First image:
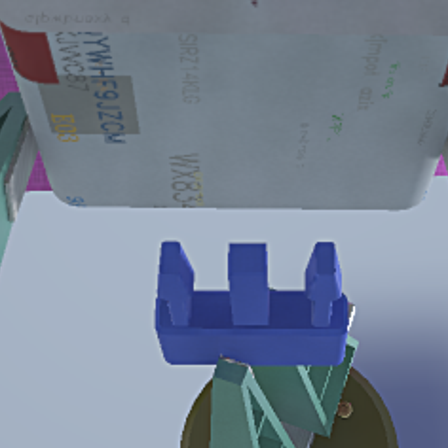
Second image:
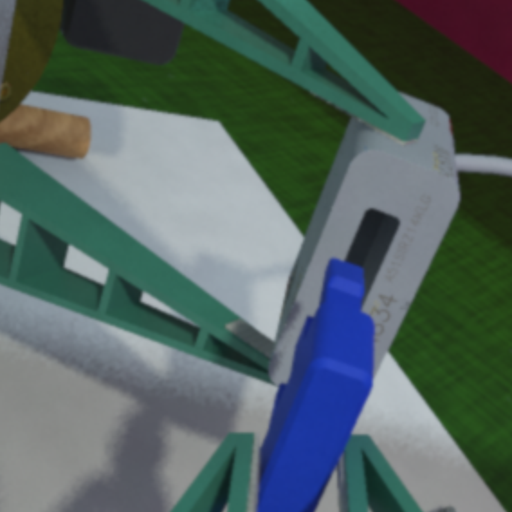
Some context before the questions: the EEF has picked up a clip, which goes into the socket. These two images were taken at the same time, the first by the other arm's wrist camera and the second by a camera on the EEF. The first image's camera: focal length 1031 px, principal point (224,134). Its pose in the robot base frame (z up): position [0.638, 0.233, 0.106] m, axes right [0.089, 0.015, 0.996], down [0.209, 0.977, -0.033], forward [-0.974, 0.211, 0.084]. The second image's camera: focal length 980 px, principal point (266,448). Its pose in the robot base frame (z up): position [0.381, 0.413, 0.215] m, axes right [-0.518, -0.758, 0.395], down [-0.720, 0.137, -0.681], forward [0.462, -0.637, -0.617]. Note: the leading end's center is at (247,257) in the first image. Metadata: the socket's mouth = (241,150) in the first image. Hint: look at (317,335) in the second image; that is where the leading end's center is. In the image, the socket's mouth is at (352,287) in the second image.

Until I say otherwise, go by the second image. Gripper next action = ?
Swing the clip's rear end 2 degrees to the far side, pivoting on its leading end. Move the clip 5.4 mm right and 2.7 mm to the far side. Then guide it straight in.

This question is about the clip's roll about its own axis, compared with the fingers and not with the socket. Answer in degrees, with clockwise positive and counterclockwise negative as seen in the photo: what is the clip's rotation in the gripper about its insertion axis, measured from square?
+19°
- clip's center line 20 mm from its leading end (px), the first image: (250,301)
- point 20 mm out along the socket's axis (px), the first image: (240,210)
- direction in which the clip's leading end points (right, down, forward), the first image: [-0.05, -0.51, -0.86]
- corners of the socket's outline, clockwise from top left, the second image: (367,205), (402,219), (338,361), (306,349)
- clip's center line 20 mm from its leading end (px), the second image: (310,390)
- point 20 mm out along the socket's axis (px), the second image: (347,334)
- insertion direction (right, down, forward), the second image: [0.12, -0.57, 0.81]
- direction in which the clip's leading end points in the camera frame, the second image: [0.10, -0.54, 0.83]
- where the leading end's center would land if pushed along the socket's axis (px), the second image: (327,272)
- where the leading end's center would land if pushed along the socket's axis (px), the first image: (249,185)

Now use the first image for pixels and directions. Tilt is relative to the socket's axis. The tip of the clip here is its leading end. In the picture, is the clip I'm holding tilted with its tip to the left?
Yes

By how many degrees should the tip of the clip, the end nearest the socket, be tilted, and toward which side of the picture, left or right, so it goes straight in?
2° to the right
